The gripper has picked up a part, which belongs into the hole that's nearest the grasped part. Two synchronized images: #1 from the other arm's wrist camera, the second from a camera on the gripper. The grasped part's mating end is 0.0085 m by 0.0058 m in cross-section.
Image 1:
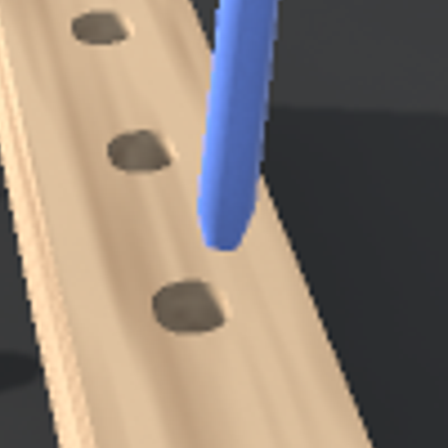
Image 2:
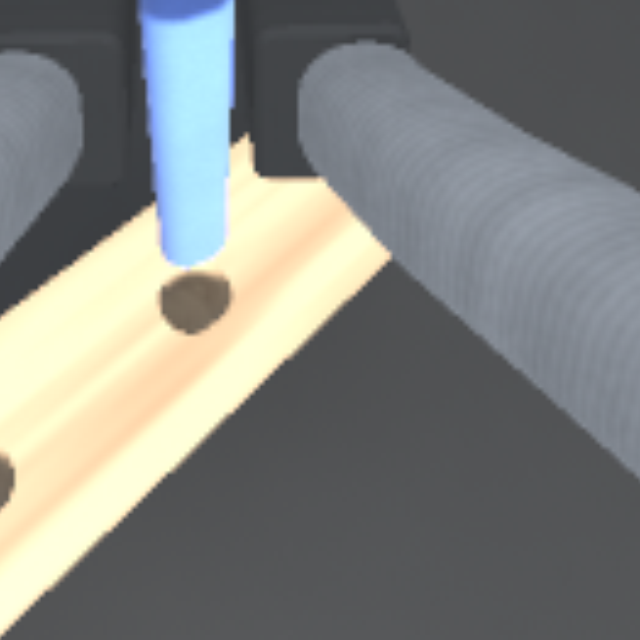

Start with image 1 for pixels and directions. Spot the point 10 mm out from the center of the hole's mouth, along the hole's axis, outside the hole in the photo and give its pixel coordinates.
(186, 227)
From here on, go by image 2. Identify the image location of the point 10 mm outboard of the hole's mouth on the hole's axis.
(220, 267)
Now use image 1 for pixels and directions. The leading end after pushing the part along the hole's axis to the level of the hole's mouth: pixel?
(225, 301)
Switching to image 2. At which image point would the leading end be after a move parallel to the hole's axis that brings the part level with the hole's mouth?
(176, 273)
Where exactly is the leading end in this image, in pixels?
(193, 252)
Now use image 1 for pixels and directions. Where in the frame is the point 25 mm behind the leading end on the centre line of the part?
(247, 15)
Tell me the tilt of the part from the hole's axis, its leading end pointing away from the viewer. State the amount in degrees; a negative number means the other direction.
-16
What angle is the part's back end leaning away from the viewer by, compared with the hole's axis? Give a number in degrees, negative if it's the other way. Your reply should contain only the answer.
16
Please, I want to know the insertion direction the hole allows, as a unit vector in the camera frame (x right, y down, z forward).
[0.04, 0.90, 0.43]
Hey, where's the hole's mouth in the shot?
(190, 306)
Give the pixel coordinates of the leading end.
(222, 244)
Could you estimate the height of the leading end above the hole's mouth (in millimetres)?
7.2 mm
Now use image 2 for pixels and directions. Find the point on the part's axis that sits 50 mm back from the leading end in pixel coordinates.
(188, 40)
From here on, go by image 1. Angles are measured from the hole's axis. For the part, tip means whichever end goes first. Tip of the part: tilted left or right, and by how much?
Left by 9°
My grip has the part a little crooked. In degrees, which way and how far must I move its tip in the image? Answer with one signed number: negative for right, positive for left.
-9°
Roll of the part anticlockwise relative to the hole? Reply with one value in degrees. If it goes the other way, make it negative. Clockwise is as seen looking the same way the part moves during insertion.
-22
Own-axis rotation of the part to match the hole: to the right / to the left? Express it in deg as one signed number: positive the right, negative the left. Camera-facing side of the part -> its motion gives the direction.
22
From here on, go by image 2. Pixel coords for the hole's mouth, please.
(195, 296)
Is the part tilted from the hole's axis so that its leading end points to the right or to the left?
right
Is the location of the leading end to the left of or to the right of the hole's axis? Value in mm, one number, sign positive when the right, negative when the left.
-2.7
